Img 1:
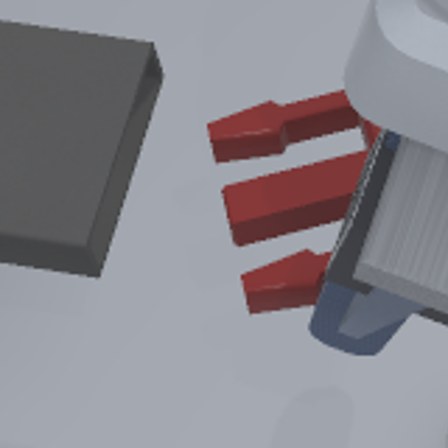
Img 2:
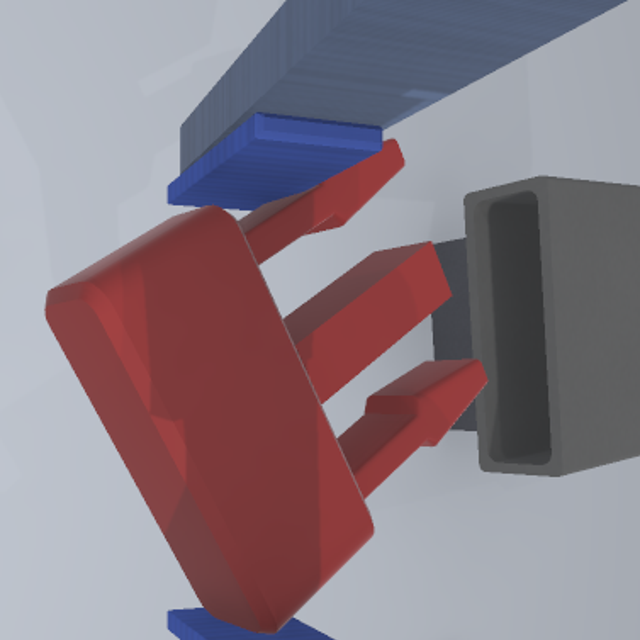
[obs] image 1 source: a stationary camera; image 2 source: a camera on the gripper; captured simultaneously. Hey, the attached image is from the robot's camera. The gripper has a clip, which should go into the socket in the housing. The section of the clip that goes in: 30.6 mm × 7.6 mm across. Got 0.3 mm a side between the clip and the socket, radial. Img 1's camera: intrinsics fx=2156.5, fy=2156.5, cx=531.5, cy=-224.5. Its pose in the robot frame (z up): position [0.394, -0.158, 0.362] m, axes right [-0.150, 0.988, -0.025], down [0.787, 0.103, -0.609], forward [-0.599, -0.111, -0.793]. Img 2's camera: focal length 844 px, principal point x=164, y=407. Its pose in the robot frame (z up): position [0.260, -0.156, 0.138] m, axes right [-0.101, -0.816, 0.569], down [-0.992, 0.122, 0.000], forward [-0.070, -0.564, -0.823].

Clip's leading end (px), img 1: x=227, y=217
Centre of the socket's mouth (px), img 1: x=126, y=158
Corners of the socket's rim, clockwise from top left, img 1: x=151, y=51, x=160, y=79, x=100, y=268, x=89, y=243
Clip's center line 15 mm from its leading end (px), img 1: x=330, y=191
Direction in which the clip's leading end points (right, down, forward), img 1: [-0.96, 0.22, -0.18]
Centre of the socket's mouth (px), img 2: x=511, y=330
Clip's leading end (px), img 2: x=414, y=270
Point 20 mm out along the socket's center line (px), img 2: x=397, y=339
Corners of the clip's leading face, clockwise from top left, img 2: x=338, y=155, x=395, y=136, x=489, y=383, x=431, y=384
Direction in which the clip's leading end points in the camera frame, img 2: [0.72, -0.53, 0.46]
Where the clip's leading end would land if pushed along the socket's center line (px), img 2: x=511, y=270
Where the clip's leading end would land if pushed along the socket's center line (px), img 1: x=112, y=199

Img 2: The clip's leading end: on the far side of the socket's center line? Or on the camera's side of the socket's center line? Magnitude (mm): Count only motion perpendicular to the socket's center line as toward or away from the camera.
0 mm

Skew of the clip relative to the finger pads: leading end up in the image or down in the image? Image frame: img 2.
Up

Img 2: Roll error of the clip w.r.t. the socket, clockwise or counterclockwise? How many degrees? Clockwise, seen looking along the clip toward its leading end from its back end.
0°

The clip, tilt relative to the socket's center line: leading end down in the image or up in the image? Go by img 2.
Up

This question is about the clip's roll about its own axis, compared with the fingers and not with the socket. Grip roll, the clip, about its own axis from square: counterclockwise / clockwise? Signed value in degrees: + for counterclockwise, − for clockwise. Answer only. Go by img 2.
-1

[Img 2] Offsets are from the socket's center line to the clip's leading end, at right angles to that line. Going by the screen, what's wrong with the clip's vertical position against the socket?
It's high

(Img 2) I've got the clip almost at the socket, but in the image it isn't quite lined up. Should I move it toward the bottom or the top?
bottom
